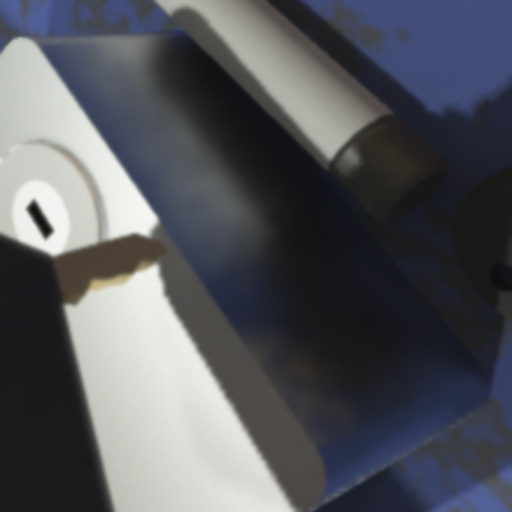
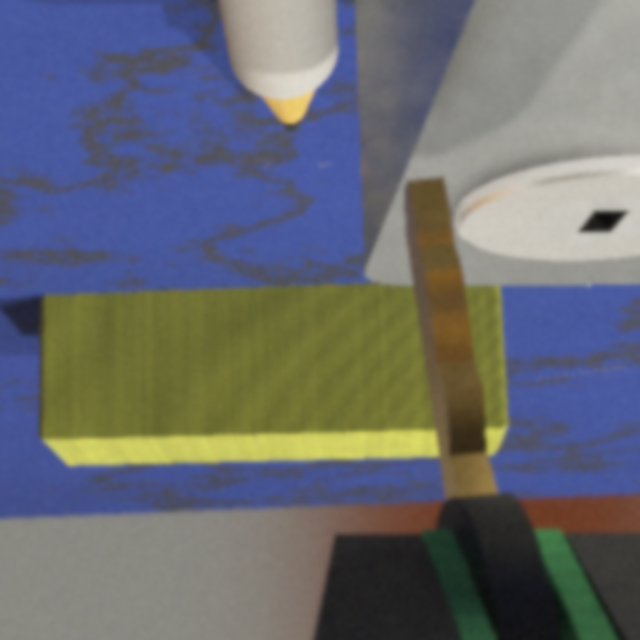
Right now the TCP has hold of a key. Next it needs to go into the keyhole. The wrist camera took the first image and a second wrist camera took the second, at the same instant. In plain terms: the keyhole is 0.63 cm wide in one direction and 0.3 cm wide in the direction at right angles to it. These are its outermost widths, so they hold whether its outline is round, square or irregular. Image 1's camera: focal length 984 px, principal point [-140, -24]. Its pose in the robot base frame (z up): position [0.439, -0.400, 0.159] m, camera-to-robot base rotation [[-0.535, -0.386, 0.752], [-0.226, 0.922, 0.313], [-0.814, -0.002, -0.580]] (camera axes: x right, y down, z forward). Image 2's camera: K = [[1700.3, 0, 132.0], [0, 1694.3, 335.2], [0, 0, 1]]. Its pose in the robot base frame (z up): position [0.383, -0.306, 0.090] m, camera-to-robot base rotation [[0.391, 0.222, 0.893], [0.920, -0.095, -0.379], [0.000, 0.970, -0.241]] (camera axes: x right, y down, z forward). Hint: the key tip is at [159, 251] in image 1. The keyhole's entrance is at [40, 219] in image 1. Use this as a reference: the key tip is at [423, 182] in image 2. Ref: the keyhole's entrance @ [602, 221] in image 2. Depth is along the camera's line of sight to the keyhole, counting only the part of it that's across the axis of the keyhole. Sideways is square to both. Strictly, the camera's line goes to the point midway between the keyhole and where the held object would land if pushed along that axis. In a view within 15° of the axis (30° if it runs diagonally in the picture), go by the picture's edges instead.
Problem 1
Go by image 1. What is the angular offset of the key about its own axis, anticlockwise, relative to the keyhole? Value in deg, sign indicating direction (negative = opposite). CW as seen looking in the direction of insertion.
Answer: -1
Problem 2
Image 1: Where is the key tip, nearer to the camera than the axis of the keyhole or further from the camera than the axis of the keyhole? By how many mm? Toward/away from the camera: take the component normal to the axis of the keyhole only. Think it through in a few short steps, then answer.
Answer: Image 1: tip at [159, 251], keyhole at [40, 219]
Image 2: tip at [423, 182], keyhole at [602, 221]
Let g be the gap along the axis, d the offset away from image 1's camera, and s the offset downward in image 1
s ≈ 8.0 mm
In image 1 it looks -14.6 mm out along the axis: 0.72 g + 0.7 d - 0.02 s = -14.6
In image 2 it looks -12.7 mm across the axis (right is positive): 0.77 d + 0.63 s = -12.7
Solving: g = 2.3 mm, d = -23.0 mm
So: 23.0 mm nearer
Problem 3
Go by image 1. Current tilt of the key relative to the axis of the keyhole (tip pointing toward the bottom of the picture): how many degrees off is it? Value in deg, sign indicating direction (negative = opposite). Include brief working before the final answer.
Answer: Tip at [159, 251]
10 mm back along its center line: [105, 268]
If it were straight, that would be at [109, 264]
The difference has a component of 3.1 px toward the bottom of the picture
At about 8.12 px/mm, that's 3.1 / 8.12 = 0.4 mm
Its tail end leans asin(0.4 / 10) = 2° that way, so its tip points toward the top of the picture
So: -2
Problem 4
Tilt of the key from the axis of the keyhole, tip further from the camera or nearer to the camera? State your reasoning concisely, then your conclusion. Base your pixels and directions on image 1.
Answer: If it were straight, the key would be seen about 40° from end-on
It's seen about 46° from end-on
Its tail end leans 46 - 40 = 6° further from the camera, so its tip points nearer to the camera
So: nearer
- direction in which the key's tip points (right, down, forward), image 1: [0.85, -0.07, 0.51]
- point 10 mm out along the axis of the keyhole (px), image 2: [610, 335]
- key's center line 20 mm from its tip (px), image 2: [464, 443]
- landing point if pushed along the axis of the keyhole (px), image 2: [422, 154]
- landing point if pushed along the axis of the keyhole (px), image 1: [169, 249]
